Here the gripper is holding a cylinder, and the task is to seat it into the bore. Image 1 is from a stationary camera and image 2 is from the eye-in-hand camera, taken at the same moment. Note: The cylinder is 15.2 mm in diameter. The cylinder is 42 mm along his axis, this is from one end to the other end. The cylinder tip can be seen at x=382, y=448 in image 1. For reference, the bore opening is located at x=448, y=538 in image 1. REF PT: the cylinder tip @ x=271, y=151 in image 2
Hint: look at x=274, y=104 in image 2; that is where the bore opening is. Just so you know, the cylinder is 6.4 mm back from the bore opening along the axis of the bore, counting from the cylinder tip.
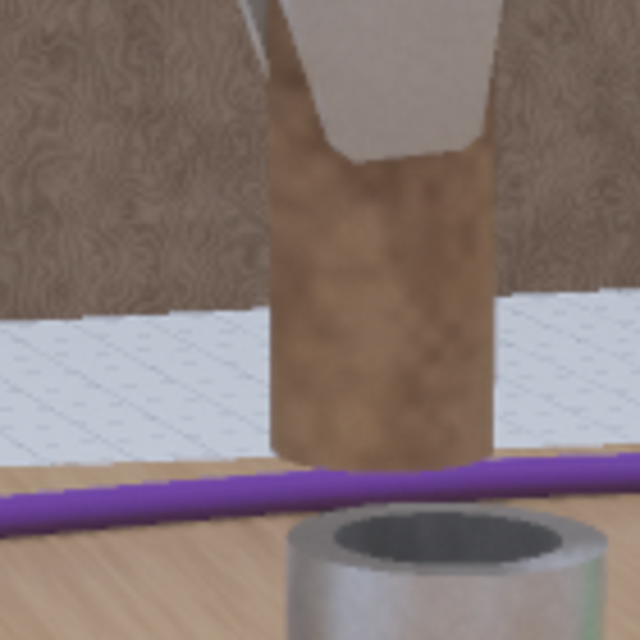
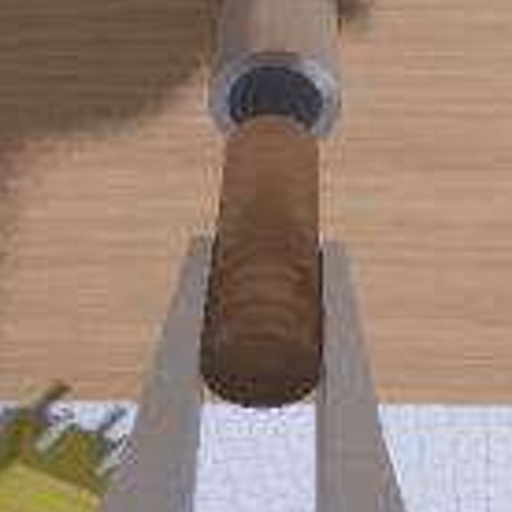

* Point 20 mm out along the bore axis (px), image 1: x=453, y=250
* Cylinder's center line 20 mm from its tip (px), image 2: x=267, y=243
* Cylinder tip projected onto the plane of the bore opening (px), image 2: x=273, y=126
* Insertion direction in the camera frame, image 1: [-0.04, 0.96, 0.27]
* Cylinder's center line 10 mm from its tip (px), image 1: x=382, y=303
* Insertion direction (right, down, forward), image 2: [0.00, -0.53, 0.85]

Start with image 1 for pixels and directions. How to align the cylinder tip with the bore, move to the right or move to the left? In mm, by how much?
Right, 4.5 mm

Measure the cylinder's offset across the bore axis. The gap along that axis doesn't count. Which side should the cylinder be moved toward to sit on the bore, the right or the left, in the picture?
right
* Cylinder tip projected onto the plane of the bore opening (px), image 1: x=381, y=540

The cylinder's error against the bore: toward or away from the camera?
Toward

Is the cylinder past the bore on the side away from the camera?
No

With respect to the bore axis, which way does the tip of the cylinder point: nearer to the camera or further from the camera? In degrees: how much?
Further, 0.2°
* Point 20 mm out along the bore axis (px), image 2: x=270, y=187

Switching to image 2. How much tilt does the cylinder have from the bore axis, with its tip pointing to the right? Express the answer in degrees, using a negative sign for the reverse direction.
0.0
